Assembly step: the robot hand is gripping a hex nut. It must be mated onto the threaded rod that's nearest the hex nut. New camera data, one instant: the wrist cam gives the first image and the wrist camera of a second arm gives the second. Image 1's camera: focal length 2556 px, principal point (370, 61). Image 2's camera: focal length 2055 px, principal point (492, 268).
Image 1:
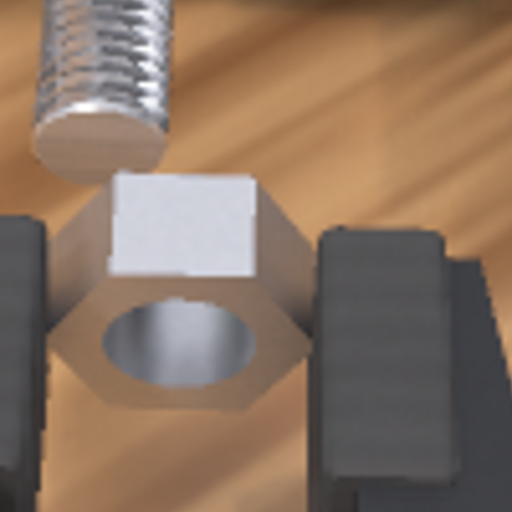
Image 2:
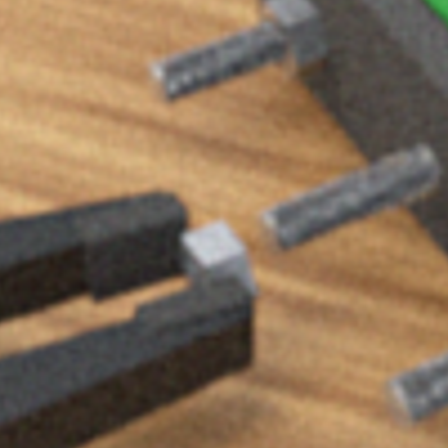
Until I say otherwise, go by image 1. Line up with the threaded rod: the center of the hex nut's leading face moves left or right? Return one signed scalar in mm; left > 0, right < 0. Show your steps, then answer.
Leading end at (183, 242), threaded rod at (99, 148)
Gap along the axis ≈ 7.3 mm
Pushed straight on, it lands at (187, 138)
Its miss has a component of 87.2 px right
Scale that way ≈ 17.51 px/mm
Offset = 87.2 / 17.51 = 5.0 mm
So: 5.0
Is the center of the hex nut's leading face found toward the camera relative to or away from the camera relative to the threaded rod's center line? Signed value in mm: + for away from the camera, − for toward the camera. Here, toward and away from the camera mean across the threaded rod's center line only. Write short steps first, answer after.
Image 1: leading end at (183, 242), threaded rod at (99, 148)
Image 2: leading end at (238, 265), threaded rod at (267, 234)
Let g be the gap along the axis, d the offset away from image 1's camera, and s the offset to the right in image 1
s ≈ 5.0 mm
In image 1 it looks 4.9 mm out along the axis: 0.78 g + 0.62 d - 0.01 s = 4.9
In image 2 it looks 2.7 mm across the axis (down is positive): 0.68 d + 0.73 s = 2.7
Solving: g = 7.5 mm, d = -1.4 mm
So: -1.4
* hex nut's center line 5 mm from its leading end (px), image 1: (180, 317)
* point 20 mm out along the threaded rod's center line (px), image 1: (79, 448)
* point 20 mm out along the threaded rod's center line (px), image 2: (149, 282)
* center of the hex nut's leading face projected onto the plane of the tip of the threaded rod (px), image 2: (281, 247)
